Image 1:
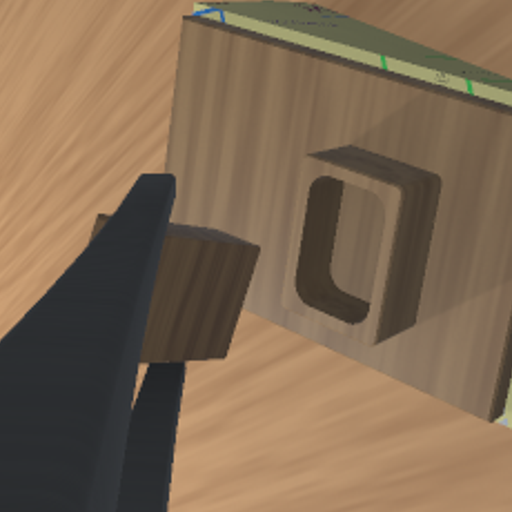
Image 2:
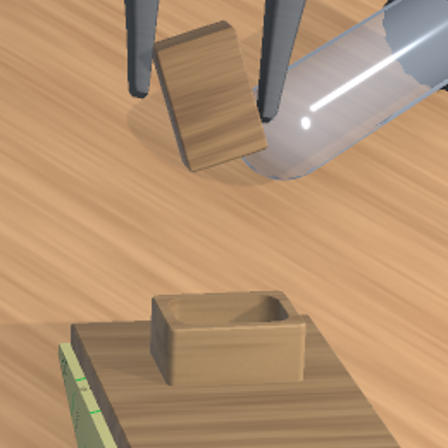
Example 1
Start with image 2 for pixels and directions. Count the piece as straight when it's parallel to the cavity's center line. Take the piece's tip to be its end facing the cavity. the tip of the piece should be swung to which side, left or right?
left

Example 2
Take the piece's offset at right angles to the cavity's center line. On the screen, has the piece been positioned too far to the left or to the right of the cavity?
It has been positioned too far to the left.

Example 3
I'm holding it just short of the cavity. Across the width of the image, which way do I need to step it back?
To the right.

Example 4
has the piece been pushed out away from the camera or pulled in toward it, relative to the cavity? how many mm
pushed out away from the camera, 2.1 mm

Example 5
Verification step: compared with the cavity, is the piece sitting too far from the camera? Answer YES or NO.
YES

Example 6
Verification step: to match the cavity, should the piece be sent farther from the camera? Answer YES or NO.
NO
